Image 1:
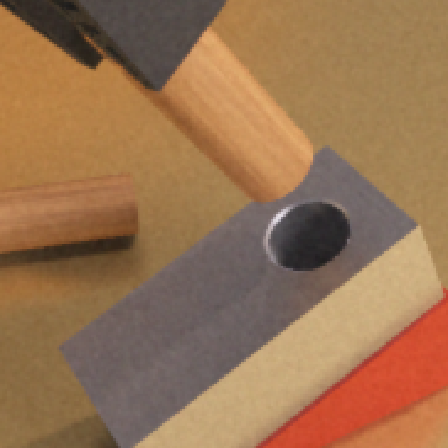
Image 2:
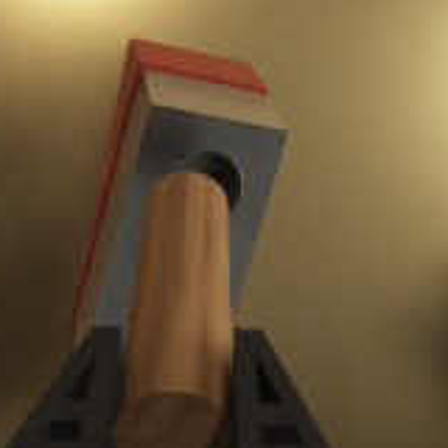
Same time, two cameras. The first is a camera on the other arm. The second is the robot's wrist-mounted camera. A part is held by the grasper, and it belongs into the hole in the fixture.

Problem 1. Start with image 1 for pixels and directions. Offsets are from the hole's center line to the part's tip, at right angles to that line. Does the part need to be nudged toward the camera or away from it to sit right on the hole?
Toward it
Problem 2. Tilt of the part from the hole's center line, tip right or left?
Right
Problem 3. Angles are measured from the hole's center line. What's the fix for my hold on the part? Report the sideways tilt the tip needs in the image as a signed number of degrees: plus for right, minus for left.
-13°
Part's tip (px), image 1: (276, 166)
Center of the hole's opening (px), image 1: (307, 233)
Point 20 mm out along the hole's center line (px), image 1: (270, 159)
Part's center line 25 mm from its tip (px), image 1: (188, 74)
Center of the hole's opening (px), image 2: (204, 188)
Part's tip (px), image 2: (186, 206)
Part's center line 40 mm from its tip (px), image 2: (174, 421)
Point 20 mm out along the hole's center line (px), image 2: (223, 245)
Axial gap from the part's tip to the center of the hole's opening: 12.0 mm
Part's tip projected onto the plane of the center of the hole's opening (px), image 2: (178, 175)
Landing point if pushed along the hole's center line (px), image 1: (298, 210)
